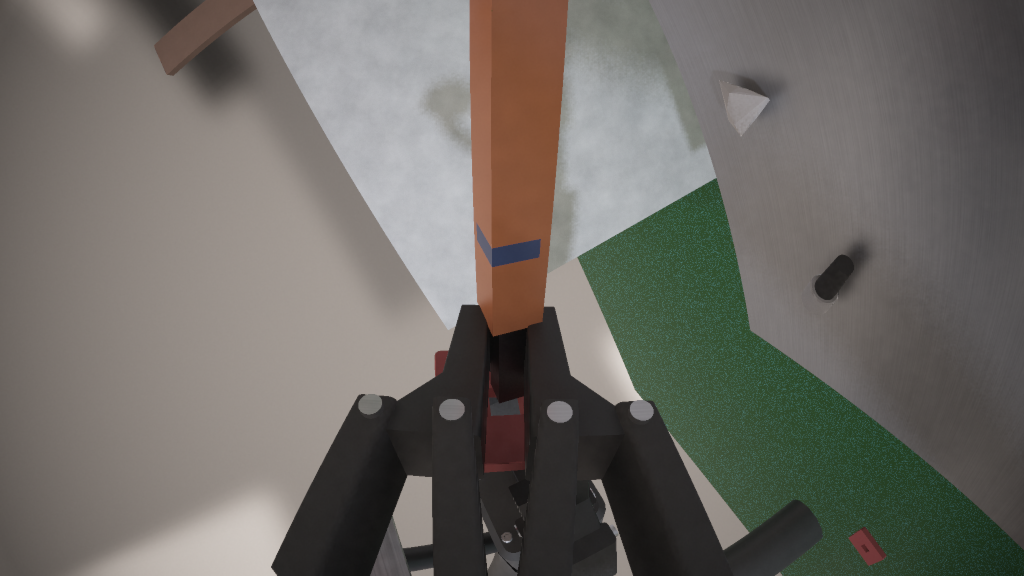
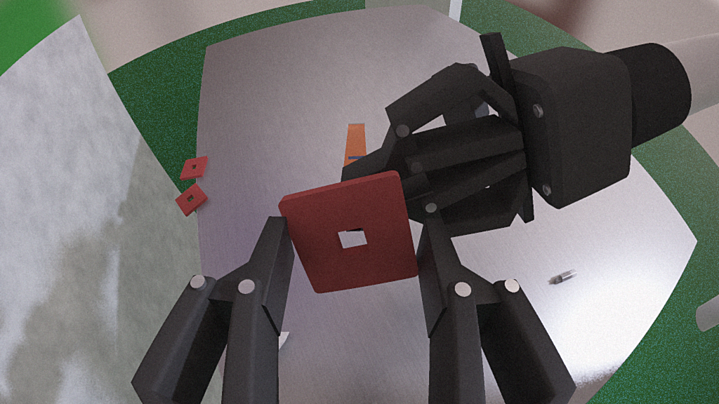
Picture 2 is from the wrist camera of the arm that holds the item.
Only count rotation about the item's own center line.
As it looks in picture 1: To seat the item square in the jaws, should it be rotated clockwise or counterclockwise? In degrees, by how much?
Counterclockwise, 15°
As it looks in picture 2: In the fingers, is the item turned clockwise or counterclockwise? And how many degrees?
Counterclockwise, 15°
